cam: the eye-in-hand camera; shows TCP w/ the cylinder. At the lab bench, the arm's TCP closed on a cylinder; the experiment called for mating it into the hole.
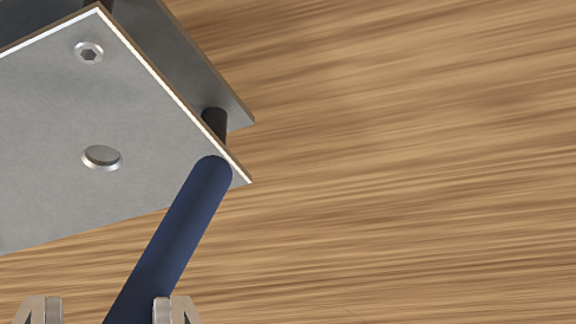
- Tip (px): (219, 161)
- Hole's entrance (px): (101, 158)
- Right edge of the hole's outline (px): (119, 160)
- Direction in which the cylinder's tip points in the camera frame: [0.45, -0.73, 0.51]
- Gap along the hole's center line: 11.3 mm
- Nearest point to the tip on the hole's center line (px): (93, 210)
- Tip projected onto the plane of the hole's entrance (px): (223, 104)
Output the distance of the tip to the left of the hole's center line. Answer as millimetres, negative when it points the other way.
-19.1
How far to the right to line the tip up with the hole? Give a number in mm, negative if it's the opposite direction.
-19.1
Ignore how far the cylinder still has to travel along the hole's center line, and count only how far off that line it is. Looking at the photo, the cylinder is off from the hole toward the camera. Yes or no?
Yes
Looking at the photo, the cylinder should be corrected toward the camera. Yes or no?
No
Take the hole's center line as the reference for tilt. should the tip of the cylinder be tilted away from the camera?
no
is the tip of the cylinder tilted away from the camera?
yes
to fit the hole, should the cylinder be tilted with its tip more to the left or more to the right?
left
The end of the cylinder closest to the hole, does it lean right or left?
It leans right.
